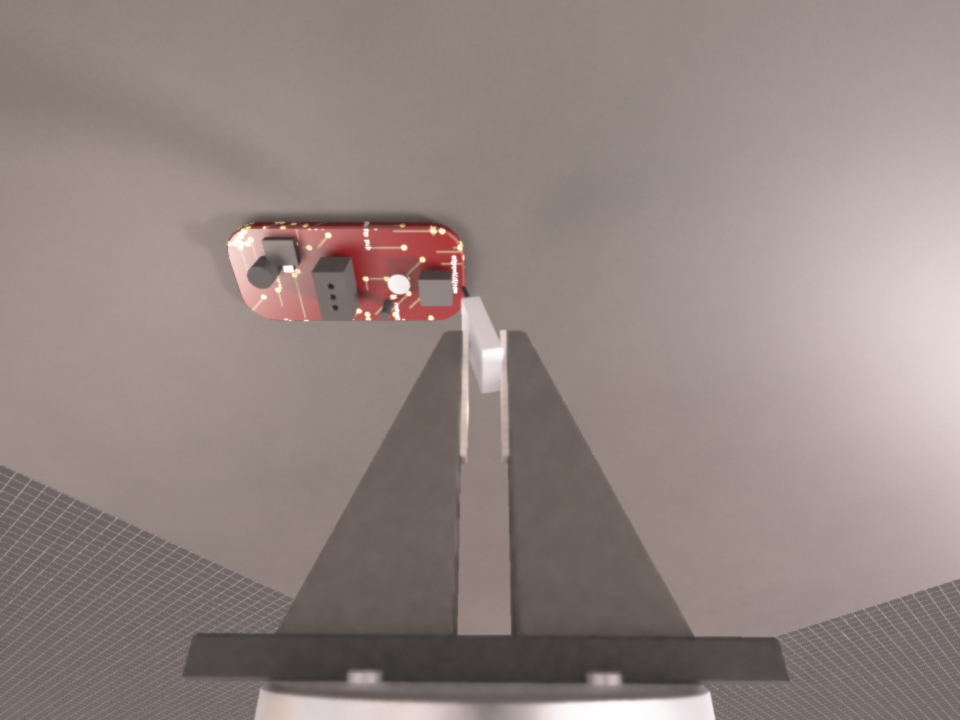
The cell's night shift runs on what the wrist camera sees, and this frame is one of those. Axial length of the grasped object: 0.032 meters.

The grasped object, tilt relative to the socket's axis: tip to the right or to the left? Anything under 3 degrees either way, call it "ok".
left
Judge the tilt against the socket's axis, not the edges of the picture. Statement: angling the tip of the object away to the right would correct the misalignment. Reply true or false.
true
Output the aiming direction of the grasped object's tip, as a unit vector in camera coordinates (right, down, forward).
[-0.21, -0.58, 0.79]
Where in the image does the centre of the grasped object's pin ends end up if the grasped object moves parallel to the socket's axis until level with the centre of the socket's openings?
(465, 279)
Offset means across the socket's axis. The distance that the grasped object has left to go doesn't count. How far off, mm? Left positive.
-34 mm
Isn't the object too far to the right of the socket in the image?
Yes
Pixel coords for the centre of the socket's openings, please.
(332, 297)
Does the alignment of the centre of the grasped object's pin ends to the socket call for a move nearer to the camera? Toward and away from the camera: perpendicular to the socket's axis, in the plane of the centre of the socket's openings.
no
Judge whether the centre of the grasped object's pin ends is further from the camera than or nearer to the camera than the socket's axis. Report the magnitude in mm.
nearer, 19 mm
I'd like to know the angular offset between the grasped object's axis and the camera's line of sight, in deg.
31 degrees
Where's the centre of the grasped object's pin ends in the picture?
(463, 300)
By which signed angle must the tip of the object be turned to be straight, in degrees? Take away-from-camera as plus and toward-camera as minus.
-5°
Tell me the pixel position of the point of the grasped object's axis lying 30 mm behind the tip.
(489, 366)
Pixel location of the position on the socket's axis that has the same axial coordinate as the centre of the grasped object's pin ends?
(322, 318)
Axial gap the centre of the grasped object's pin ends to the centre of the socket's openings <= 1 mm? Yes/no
no
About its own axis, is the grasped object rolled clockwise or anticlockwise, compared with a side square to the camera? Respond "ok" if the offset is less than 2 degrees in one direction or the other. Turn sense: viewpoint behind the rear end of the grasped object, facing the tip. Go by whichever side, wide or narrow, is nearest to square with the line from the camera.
clockwise
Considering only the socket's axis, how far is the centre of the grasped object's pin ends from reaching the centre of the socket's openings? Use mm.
12 mm
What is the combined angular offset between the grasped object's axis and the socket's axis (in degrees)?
13 degrees
